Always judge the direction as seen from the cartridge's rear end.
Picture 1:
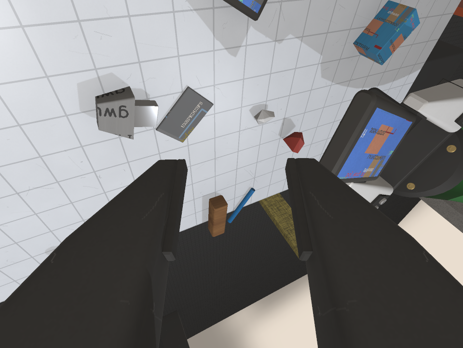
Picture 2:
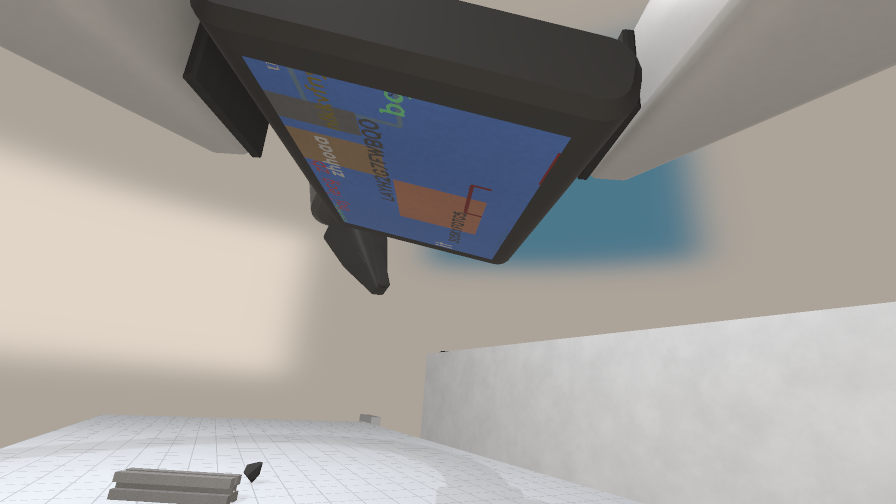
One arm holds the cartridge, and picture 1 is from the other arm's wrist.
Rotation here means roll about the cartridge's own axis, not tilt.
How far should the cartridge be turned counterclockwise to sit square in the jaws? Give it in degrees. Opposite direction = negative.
10.3
